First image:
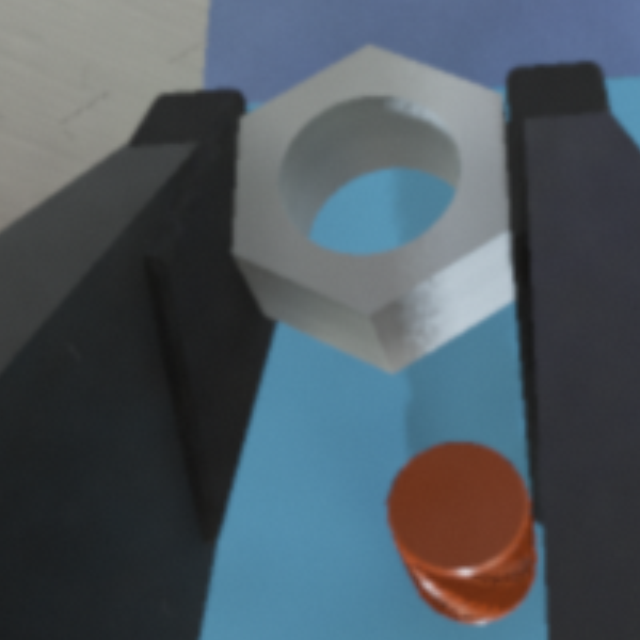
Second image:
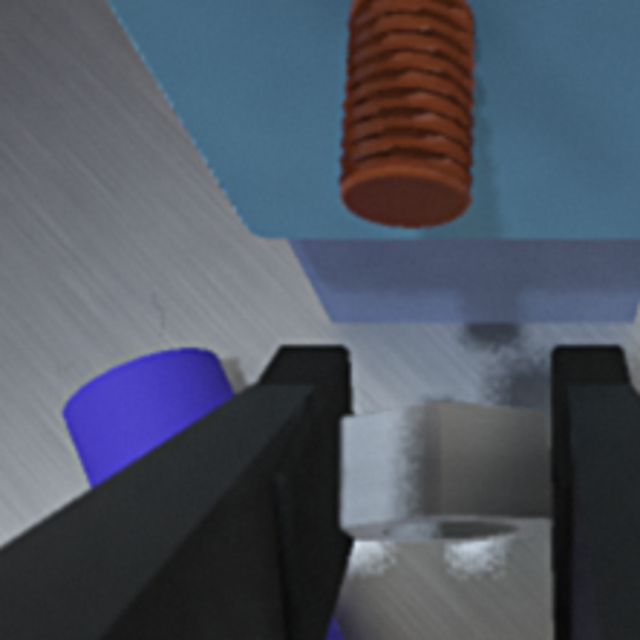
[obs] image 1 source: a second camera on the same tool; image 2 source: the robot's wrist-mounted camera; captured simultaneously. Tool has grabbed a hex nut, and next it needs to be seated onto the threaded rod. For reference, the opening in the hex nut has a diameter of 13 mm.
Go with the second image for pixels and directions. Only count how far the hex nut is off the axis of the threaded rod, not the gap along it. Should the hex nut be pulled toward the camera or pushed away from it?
pulled
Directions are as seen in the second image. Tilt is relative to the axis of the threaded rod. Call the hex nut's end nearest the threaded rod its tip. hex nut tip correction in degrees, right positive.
2
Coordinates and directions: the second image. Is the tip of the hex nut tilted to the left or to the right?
The tip is tilted to the left.
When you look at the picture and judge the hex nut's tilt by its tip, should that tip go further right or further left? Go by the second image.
The tip should go further right.
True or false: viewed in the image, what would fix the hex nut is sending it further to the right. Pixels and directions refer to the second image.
False
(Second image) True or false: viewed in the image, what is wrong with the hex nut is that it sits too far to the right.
True
